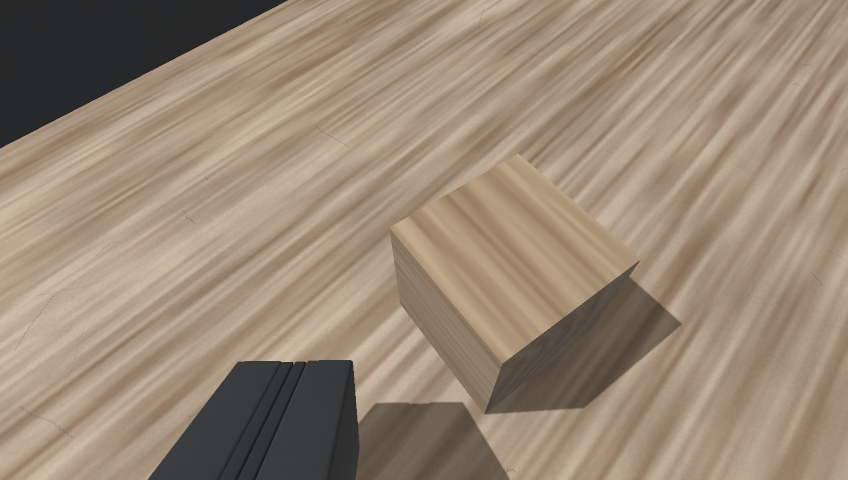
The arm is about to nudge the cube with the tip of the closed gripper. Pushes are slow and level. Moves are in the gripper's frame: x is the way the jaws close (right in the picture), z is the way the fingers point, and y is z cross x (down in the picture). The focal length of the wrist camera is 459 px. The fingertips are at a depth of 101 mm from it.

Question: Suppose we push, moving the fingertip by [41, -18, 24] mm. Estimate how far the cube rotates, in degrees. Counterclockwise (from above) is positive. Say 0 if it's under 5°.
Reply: 0
